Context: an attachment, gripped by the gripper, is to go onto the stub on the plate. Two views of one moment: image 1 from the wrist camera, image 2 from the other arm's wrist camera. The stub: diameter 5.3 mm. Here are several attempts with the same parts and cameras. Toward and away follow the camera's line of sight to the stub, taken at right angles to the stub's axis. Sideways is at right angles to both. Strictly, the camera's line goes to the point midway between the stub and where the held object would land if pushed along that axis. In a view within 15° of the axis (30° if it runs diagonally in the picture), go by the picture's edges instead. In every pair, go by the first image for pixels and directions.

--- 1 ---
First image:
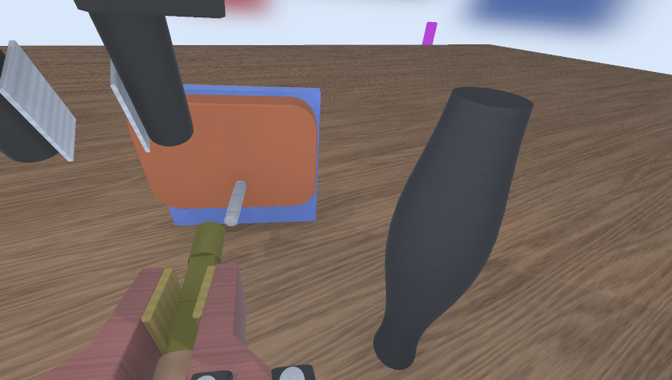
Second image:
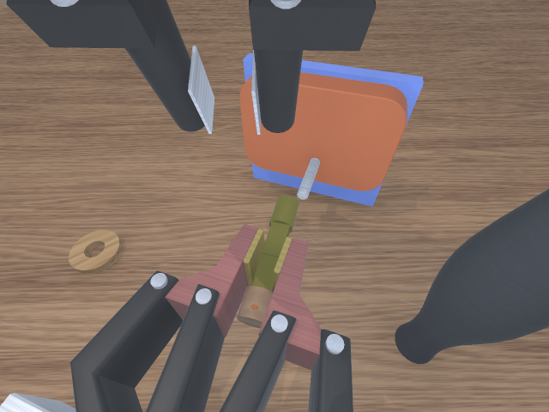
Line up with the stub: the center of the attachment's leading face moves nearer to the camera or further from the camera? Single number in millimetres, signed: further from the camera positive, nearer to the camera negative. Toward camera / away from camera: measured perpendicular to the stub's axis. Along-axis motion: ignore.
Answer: 4.8
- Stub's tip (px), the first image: (230, 223)

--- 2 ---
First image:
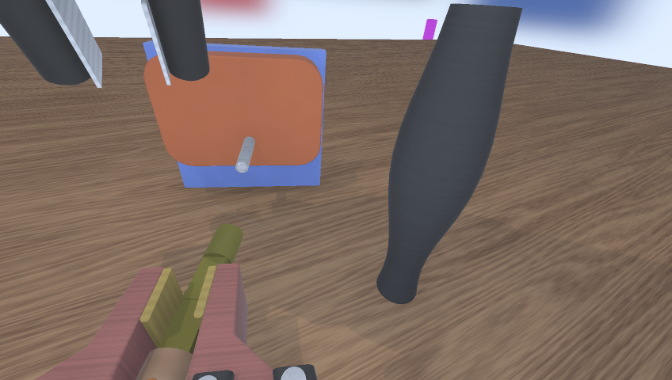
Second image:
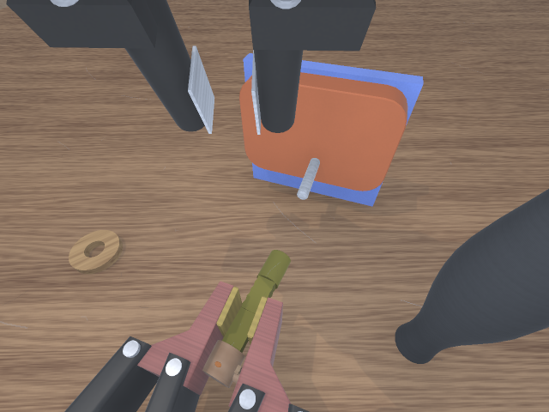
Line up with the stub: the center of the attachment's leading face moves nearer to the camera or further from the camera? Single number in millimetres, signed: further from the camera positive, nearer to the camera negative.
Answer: -9.9
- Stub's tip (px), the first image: (241, 169)

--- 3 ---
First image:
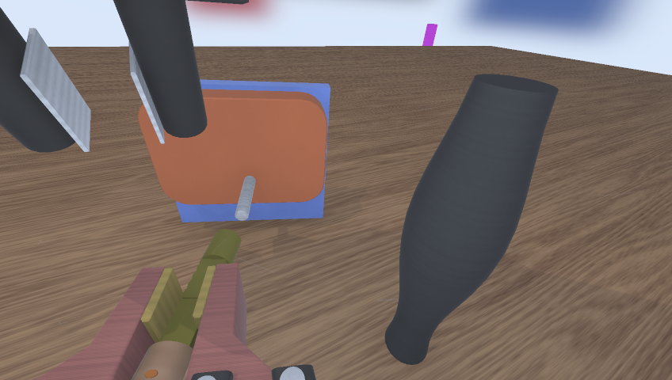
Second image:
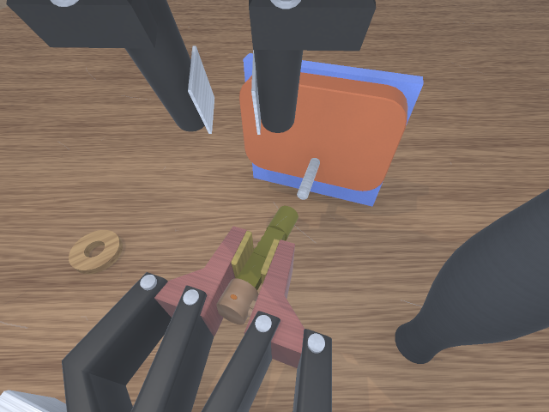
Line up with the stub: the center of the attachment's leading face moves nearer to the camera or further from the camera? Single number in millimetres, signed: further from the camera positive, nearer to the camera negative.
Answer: -1.1
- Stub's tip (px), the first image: (241, 217)

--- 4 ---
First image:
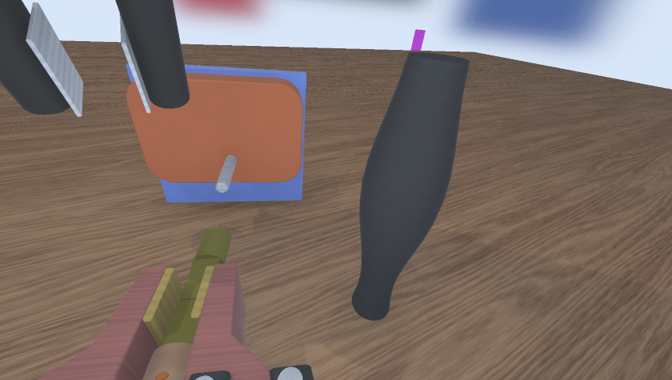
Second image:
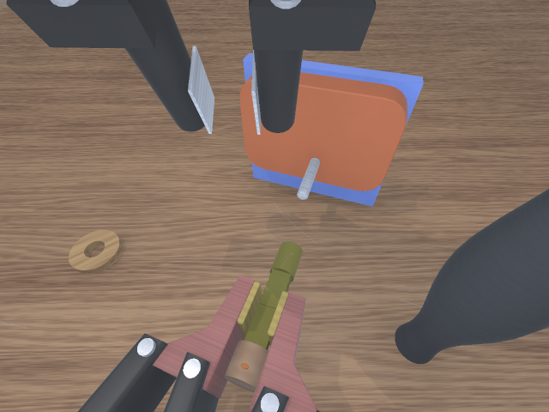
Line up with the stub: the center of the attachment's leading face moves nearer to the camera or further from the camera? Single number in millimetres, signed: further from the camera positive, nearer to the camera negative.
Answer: -1.4
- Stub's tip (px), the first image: (221, 189)

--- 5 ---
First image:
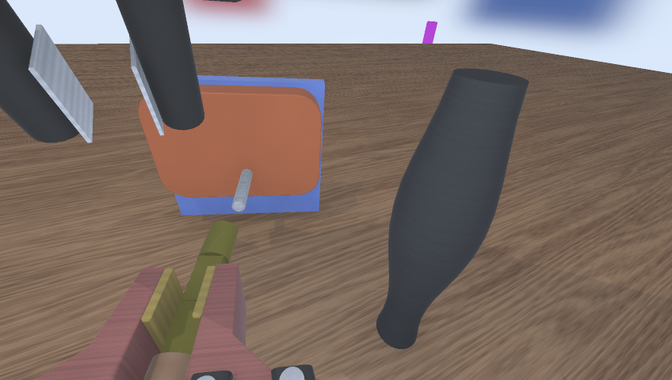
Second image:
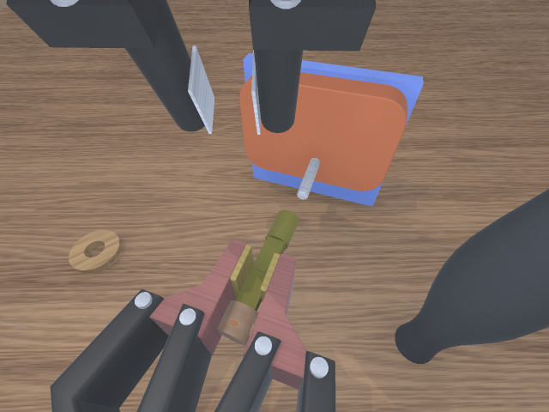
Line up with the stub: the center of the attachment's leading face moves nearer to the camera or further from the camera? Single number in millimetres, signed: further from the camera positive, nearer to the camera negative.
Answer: 3.5
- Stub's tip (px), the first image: (238, 208)
